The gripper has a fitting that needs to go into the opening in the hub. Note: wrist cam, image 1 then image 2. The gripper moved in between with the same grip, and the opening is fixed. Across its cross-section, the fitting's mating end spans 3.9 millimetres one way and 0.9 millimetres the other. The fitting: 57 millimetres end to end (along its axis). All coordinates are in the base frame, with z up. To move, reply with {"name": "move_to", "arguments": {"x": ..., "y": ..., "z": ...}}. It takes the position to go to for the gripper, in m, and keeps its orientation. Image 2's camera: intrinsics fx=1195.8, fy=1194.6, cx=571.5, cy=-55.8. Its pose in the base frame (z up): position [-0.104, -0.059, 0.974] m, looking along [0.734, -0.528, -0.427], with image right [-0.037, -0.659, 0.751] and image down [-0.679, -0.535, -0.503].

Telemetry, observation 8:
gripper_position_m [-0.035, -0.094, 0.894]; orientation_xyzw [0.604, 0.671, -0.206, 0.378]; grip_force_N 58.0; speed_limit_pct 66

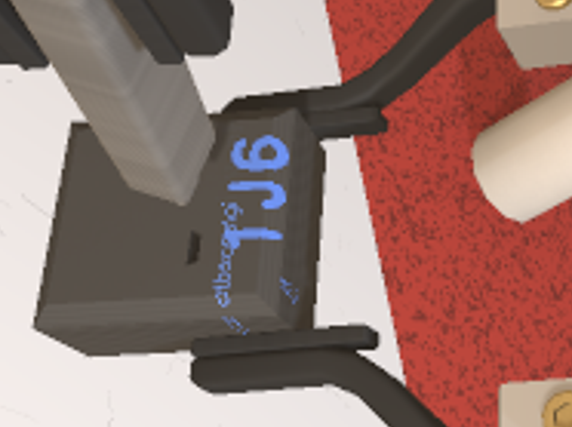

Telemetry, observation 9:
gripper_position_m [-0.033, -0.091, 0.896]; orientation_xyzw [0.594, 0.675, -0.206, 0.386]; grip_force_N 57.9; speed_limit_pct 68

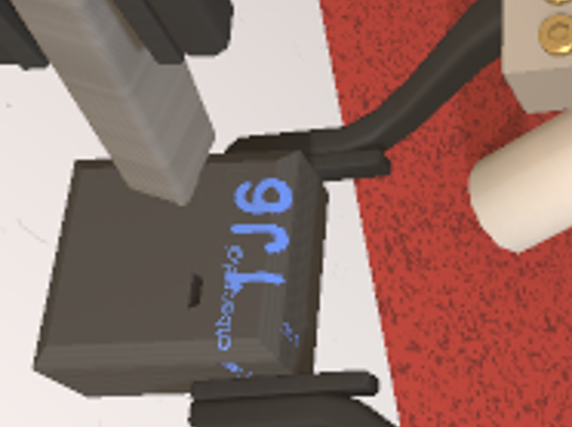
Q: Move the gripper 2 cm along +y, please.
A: {"name": "move_to", "arguments": {"x": -0.033, "y": -0.071, "z": 0.896}}

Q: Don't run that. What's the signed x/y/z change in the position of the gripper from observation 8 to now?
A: [0.002, 0.003, 0.002]
